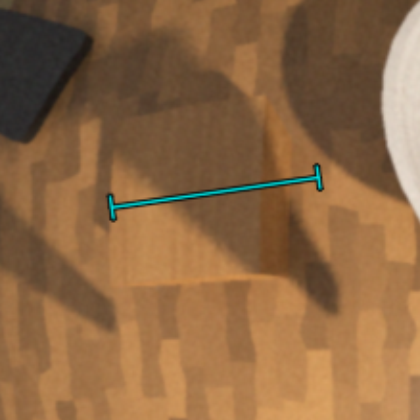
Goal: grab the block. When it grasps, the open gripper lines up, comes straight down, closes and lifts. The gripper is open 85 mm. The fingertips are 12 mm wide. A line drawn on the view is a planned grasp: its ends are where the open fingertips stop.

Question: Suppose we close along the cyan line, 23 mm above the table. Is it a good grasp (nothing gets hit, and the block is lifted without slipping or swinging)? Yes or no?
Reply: Yes
